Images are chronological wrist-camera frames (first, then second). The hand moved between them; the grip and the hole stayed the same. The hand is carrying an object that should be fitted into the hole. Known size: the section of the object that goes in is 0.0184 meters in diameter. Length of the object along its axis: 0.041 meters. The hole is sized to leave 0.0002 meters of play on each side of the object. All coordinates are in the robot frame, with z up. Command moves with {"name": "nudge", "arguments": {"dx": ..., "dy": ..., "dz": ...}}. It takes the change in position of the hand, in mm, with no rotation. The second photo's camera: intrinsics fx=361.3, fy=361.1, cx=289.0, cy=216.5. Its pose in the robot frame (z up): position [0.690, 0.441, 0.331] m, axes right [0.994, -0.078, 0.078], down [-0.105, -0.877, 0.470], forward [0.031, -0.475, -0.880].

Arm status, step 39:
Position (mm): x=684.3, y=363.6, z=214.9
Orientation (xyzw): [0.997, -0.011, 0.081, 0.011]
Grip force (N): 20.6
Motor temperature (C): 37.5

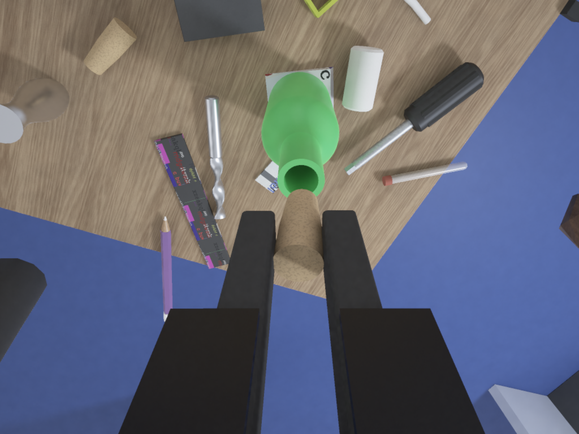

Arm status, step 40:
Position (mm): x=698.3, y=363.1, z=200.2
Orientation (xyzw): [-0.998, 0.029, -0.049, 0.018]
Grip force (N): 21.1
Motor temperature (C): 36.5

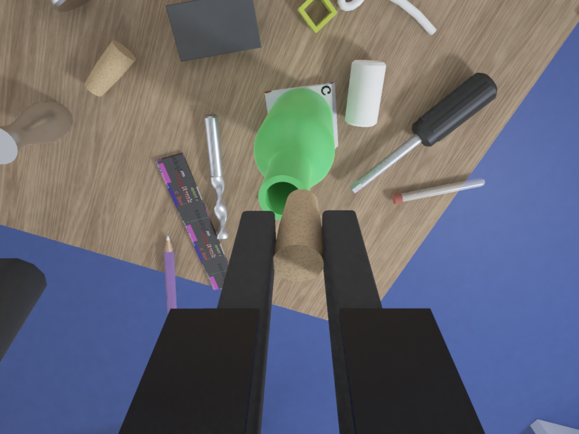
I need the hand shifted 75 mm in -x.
{"name": "nudge", "arguments": {"dx": -75.0, "dy": 0.0, "dz": 0.0}}
